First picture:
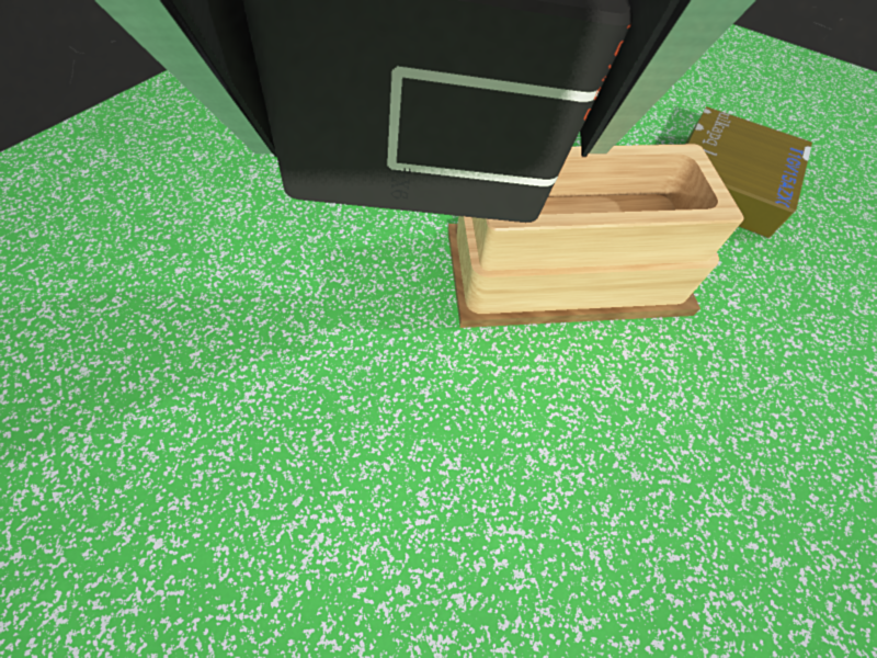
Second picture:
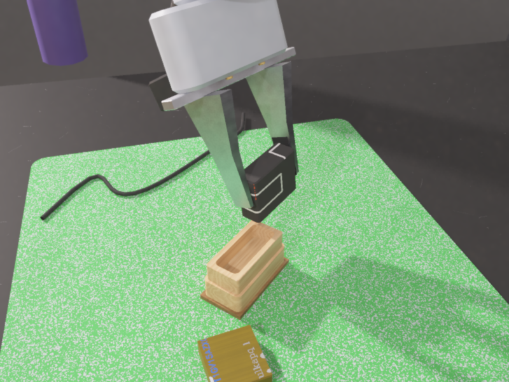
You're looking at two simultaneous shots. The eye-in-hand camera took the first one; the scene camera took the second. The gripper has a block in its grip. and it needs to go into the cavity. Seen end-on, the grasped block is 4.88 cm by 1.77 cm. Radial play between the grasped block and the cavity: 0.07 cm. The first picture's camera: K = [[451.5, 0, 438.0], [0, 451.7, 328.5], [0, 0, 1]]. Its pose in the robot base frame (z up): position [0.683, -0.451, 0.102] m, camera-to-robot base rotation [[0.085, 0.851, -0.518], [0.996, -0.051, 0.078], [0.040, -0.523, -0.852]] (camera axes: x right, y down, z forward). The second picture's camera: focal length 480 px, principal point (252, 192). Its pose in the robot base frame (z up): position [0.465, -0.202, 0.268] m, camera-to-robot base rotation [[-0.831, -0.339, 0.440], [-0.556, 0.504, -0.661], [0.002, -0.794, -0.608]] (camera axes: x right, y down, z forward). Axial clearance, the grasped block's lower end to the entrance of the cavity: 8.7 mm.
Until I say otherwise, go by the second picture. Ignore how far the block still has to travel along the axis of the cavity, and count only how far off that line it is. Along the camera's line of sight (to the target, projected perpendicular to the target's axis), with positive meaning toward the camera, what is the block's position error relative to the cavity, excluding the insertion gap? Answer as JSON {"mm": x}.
{"mm": -41.3}
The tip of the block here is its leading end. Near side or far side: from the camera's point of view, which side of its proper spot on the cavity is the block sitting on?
Far side
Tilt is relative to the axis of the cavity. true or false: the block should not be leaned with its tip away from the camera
true
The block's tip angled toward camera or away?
away
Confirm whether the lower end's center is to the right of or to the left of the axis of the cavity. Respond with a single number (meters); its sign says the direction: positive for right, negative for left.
0.0169
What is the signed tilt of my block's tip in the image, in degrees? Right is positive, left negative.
6°
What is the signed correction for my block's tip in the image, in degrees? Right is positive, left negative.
-6°
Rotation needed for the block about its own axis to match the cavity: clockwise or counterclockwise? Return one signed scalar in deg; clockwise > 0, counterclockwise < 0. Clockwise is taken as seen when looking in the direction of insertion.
-5
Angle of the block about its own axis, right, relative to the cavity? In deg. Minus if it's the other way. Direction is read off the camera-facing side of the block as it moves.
-5
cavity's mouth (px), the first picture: (604, 182)
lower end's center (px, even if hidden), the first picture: (416, 181)
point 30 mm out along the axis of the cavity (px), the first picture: (664, 45)
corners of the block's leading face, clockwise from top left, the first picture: (300, 139), (527, 166), (534, 223), (287, 198)
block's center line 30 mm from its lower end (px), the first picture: (436, 18)
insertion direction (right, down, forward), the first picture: [-0.04, 0.52, 0.85]
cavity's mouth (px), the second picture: (246, 247)
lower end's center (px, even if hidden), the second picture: (269, 201)
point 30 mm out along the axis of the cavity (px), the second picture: (245, 214)
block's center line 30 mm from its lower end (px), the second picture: (266, 170)
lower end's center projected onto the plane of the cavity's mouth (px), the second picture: (269, 210)
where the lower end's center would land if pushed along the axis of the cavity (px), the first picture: (416, 213)
